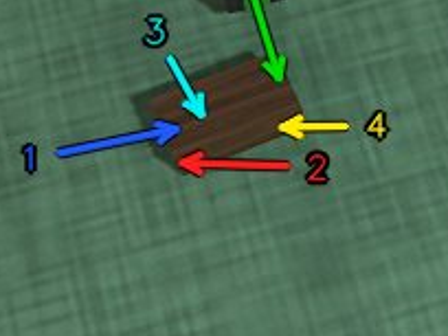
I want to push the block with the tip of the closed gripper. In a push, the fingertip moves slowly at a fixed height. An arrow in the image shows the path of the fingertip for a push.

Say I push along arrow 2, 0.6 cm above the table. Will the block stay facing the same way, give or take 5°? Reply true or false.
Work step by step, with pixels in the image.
The push goes from [287, 166] to [182, 162].
In the image, it goes mostly left.
The center of mass is at [228, 114].
The push's line passes below the center of mass.
Pushing left, below the center of mass, turns it clockwise.
Answer: false
